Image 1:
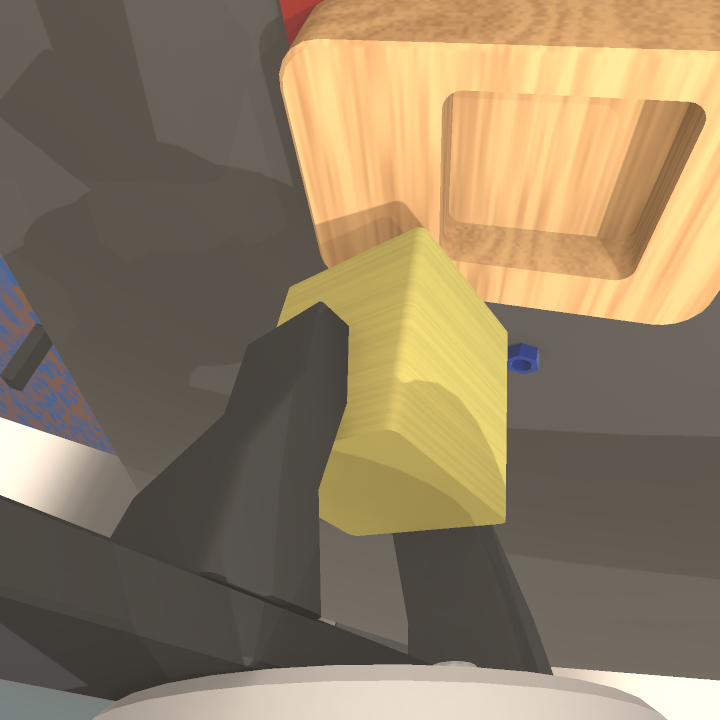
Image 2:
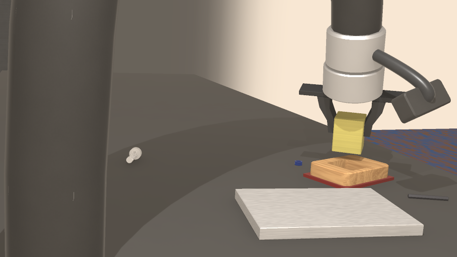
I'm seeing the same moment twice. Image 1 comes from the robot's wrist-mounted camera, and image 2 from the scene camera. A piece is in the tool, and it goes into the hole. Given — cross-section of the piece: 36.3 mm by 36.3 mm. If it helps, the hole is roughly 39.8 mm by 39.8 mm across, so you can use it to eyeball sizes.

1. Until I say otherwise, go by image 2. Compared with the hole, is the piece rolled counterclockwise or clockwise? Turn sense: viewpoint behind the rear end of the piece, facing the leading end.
counterclockwise
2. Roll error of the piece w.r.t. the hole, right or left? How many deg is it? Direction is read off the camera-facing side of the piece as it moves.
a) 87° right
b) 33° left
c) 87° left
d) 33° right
d
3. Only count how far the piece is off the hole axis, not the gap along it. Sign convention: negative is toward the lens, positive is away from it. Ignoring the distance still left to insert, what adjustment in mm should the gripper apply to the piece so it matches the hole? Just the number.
-36.4
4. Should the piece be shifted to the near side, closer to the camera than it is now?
Yes
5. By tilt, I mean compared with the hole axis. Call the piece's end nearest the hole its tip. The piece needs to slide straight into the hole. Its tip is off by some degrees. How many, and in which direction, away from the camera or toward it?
7 degrees, away from the camera.
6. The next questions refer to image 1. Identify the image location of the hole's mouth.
[547, 197]
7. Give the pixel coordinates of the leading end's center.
[398, 312]
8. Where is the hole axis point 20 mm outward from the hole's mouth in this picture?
[536, 279]
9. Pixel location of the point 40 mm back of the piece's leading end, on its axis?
[370, 478]
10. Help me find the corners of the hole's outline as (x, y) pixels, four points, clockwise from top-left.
[442, 89], [715, 103], [629, 282], [438, 259]
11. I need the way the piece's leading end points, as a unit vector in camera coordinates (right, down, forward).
[0.16, -0.80, 0.57]
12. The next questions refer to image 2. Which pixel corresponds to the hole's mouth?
[349, 164]
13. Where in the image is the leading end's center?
[347, 148]
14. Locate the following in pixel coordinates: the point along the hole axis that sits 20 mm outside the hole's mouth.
[350, 148]
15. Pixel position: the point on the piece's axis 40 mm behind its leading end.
[350, 118]
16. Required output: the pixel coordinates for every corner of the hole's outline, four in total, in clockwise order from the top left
[325, 162], [346, 159], [372, 166], [351, 170]
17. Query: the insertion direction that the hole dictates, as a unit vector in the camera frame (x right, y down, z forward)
[-0.05, 0.98, 0.19]
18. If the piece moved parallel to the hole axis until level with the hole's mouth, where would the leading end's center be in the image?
[346, 157]
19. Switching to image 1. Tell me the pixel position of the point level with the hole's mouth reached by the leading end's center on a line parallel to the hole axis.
[410, 270]
